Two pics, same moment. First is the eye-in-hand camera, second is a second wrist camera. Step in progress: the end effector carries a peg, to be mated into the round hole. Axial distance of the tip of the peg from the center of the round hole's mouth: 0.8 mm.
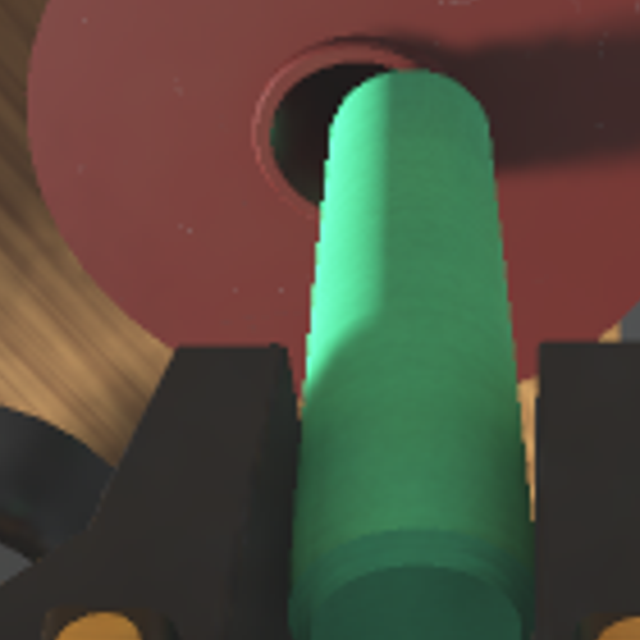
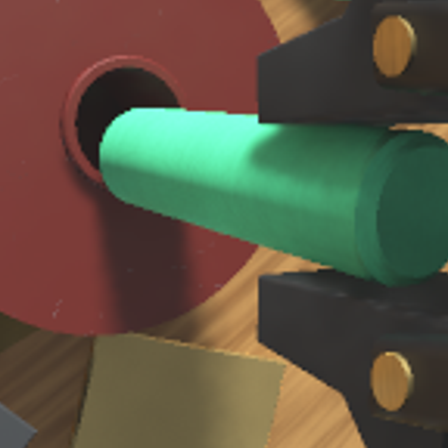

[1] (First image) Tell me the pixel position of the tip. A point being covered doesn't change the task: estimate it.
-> [410, 134]

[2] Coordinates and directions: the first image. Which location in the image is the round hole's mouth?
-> [361, 143]

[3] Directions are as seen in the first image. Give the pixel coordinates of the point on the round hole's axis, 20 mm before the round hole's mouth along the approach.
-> [334, 263]

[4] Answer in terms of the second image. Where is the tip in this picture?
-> [140, 155]

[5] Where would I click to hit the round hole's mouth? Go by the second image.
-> [130, 124]

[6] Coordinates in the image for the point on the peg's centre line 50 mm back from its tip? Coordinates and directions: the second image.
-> [346, 196]

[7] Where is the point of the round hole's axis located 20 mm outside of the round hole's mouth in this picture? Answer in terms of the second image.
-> [186, 118]

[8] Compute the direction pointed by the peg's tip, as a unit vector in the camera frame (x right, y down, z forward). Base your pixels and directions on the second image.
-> [-0.31, -0.09, 0.95]

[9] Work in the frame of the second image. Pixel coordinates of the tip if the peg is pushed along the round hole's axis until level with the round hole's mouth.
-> [138, 155]

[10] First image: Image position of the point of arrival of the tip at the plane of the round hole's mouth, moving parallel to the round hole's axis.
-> [411, 130]

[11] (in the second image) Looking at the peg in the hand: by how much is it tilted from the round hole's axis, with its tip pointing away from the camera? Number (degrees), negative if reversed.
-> -2

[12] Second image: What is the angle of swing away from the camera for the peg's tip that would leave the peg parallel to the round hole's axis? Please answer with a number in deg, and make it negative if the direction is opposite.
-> 2

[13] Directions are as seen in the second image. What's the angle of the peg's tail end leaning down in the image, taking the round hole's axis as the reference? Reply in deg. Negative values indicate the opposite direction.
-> 5

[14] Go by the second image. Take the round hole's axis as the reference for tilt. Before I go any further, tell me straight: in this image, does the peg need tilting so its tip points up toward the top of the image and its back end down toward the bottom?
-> No

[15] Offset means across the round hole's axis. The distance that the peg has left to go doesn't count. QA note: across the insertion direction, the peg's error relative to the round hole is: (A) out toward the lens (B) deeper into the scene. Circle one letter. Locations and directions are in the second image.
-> B

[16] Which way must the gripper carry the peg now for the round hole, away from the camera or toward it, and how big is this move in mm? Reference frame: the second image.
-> Toward the camera, 1.1 mm.

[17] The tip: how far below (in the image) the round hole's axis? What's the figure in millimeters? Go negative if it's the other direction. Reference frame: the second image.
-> 5.0

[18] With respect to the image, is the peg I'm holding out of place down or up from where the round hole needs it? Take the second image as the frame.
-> down

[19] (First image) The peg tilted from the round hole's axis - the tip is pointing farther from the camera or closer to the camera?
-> Farther

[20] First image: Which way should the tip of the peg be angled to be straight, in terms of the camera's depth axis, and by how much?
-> Toward the camera, 4°
